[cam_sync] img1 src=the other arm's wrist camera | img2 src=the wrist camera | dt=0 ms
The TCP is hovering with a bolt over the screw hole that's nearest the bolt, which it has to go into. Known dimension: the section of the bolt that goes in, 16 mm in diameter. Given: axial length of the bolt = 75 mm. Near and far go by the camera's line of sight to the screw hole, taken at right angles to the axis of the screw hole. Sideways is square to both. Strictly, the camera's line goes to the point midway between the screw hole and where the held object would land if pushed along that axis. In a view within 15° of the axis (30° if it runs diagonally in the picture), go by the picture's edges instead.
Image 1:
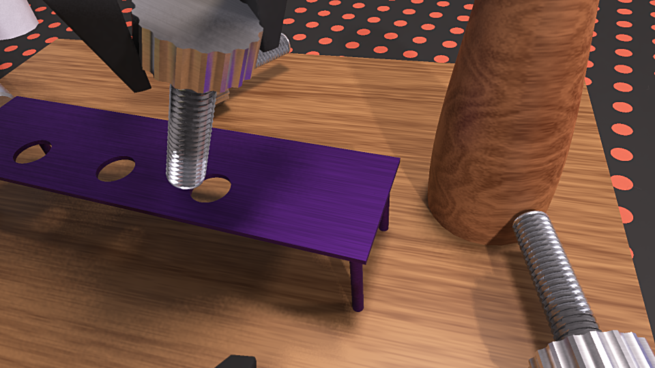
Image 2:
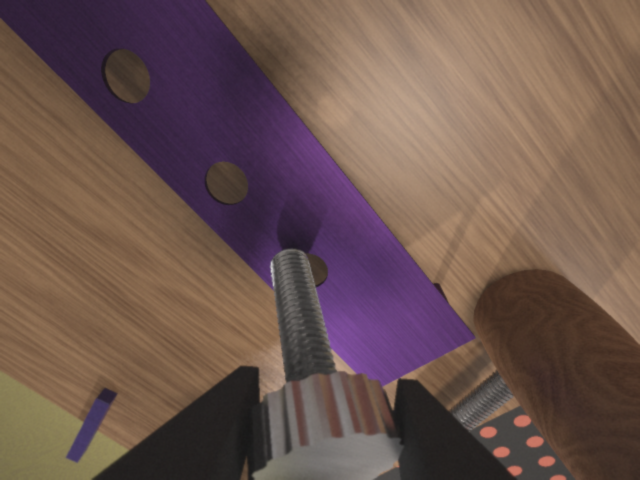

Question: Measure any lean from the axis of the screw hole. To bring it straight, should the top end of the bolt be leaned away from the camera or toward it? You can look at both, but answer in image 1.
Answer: Lean it 13 degrees away from the camera.
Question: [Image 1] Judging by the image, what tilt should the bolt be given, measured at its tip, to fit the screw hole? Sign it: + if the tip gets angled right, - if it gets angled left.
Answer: 17°
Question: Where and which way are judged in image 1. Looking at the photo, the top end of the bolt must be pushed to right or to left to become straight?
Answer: left
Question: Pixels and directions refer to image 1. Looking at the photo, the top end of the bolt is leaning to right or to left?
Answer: right
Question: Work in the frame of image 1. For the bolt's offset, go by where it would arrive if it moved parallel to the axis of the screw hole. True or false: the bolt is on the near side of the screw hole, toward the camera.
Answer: False
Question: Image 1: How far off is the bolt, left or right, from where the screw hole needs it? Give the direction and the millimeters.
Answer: 7.7 mm left
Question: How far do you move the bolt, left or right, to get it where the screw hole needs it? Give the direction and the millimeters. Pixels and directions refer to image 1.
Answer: 7.7 mm right
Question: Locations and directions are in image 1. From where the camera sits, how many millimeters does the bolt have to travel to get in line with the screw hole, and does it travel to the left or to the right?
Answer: 7.7 mm, to the right
